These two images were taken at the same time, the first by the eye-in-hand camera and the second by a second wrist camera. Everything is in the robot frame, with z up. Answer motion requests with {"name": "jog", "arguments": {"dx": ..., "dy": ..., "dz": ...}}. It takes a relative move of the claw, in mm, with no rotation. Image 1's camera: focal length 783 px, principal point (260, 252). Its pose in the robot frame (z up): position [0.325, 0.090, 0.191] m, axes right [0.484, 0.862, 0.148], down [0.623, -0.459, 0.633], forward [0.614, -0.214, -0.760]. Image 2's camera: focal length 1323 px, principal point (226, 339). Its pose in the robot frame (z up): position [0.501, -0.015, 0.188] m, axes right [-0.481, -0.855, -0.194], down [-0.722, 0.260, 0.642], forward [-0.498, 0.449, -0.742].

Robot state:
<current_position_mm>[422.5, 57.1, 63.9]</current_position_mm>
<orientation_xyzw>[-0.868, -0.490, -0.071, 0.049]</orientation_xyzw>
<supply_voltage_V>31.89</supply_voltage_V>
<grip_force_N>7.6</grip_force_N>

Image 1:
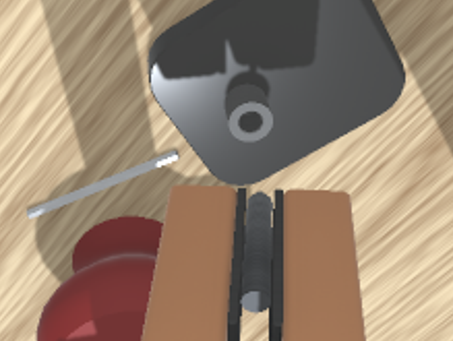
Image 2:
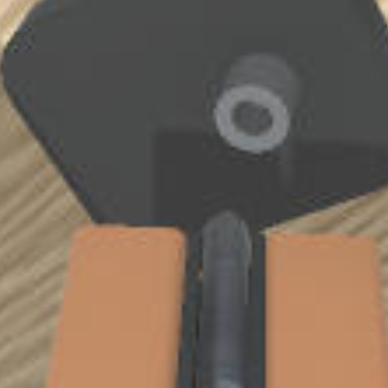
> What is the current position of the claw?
[422.5, 57.1, 63.9]

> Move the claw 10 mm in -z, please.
{"name": "jog", "arguments": {"dx": 0.0, "dy": 0.0, "dz": -10.0}}

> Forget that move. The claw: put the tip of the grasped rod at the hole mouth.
{"name": "jog", "arguments": {"dx": -1.0, "dy": 2.7, "dz": -28.1}}
